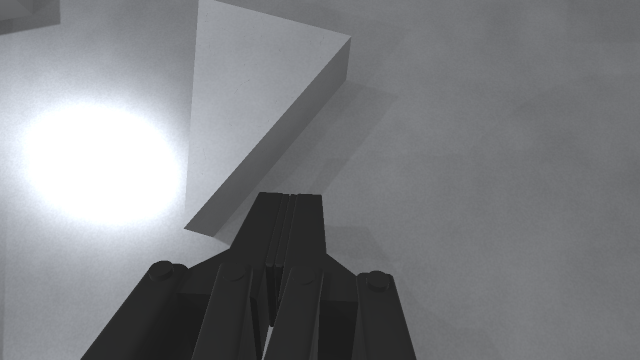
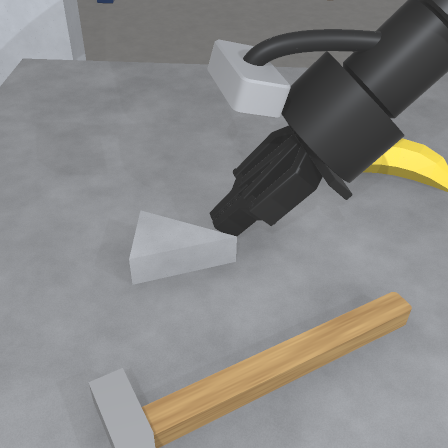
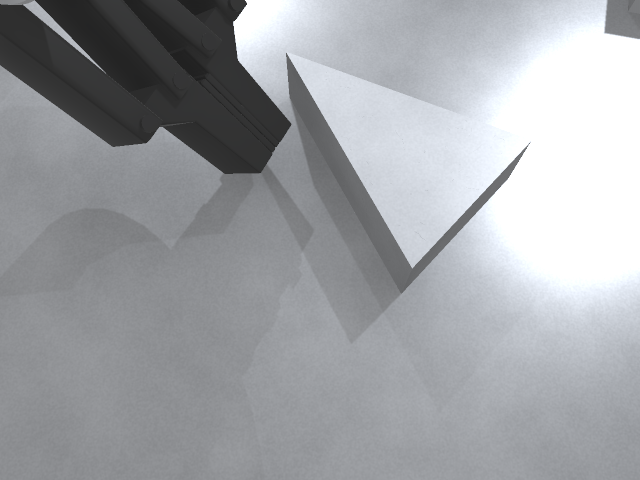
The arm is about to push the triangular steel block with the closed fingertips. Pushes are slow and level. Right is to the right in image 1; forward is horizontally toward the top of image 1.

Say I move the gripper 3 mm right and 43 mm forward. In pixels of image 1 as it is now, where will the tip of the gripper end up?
(301, 101)

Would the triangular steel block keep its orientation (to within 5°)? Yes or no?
No

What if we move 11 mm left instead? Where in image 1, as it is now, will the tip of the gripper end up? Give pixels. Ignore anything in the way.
(256, 221)
